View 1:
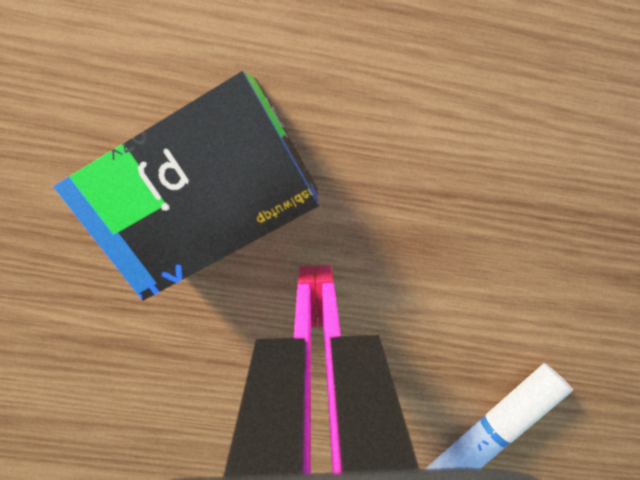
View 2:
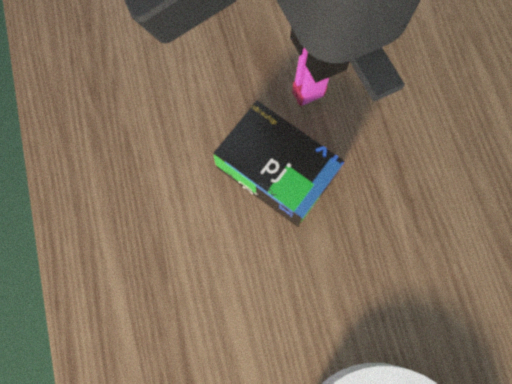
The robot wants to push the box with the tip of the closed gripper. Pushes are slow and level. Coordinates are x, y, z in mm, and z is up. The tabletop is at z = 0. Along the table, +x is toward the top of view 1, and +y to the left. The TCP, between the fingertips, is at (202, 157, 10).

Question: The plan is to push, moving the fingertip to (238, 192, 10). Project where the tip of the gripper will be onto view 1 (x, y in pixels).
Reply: (231, 208)

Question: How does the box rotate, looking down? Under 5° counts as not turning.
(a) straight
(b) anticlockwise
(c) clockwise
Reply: a
